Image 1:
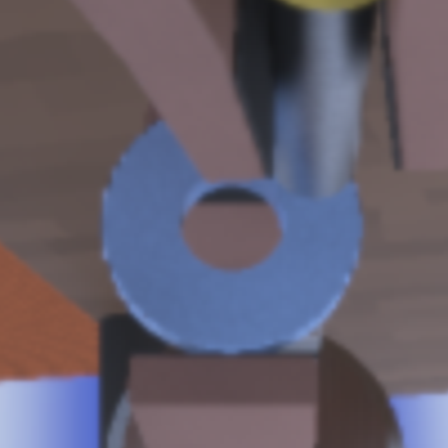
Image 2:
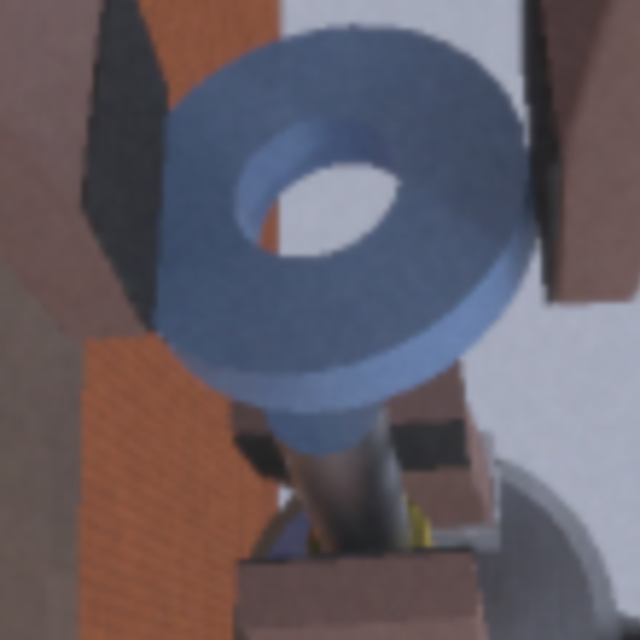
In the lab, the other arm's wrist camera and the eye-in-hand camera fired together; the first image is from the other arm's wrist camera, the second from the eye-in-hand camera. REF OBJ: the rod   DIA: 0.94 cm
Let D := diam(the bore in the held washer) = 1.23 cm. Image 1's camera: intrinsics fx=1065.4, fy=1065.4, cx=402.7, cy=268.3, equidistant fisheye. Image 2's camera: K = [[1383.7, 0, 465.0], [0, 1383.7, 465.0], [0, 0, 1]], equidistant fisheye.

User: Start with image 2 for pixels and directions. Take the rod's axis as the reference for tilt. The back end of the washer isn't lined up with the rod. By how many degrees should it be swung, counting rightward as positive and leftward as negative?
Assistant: +8°

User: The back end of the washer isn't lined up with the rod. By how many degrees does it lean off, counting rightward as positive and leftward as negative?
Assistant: -8°

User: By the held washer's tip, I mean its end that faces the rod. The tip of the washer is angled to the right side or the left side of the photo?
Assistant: It is angled to the right side.

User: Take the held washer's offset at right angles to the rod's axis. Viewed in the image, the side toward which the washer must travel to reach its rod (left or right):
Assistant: Left

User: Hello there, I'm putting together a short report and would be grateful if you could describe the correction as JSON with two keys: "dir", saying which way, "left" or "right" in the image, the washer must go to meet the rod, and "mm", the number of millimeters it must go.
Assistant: {"dir": "left", "mm": 4}

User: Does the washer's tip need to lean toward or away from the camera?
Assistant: It needs to lean away from the camera.

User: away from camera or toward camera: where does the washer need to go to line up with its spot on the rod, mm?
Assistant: toward camera, 9 mm
